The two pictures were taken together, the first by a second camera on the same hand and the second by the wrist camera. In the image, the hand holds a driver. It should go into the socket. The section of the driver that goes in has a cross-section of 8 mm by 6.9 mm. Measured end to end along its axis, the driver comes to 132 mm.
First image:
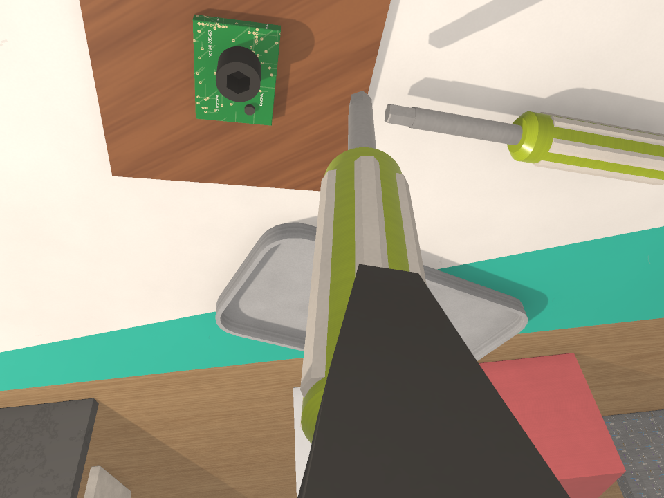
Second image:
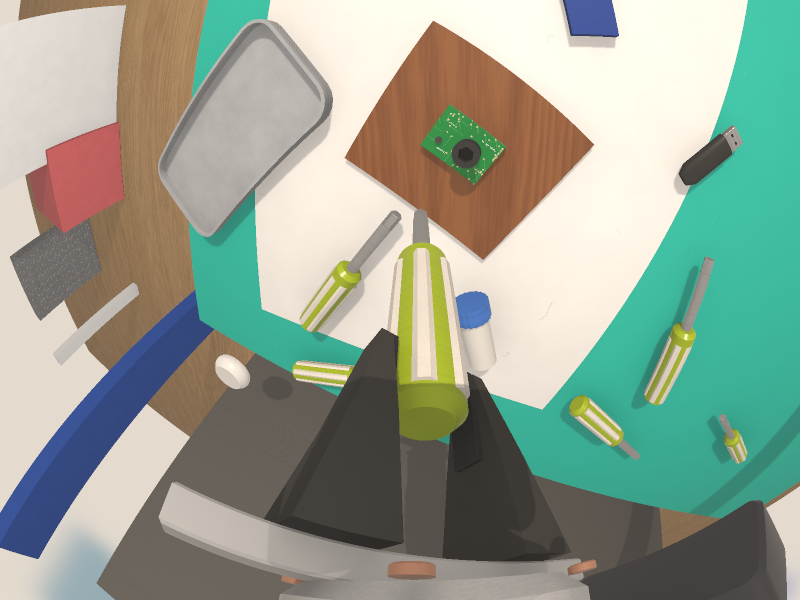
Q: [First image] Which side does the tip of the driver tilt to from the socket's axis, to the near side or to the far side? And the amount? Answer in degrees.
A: Far side, 12.8°
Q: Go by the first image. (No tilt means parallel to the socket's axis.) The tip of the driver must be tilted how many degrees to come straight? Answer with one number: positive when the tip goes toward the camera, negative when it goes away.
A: +12.8°
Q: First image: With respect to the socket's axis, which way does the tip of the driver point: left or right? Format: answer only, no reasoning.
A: Right
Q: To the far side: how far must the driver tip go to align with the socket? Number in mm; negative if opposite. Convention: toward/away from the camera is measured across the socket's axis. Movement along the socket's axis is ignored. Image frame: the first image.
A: -7
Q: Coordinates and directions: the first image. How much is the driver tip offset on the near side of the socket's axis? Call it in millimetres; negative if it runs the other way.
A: -7
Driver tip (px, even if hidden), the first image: [360, 101]
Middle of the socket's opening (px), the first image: [238, 82]
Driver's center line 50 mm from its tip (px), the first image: [362, 168]
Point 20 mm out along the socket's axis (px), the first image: [235, 117]
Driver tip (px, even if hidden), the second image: [420, 214]
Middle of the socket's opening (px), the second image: [465, 154]
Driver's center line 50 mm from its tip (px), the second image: [421, 255]
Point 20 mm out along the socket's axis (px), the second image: [461, 161]
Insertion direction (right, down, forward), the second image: [0.28, -0.57, 0.77]
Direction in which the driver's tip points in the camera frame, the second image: [0.03, -0.59, 0.81]
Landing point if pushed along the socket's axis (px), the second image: [422, 211]
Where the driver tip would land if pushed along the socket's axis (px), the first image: [358, 93]
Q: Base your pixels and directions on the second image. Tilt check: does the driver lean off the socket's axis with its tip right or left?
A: Left
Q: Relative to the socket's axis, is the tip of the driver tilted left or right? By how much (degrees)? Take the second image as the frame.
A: Left, 14.2°
